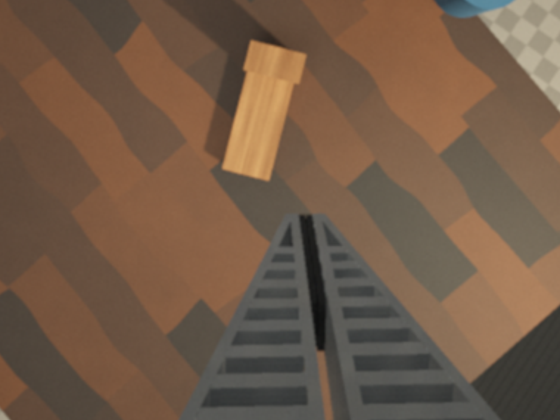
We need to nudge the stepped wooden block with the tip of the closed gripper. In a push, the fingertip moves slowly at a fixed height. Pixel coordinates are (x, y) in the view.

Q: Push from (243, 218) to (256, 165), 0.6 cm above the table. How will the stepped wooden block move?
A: It slides along with almost no turn.
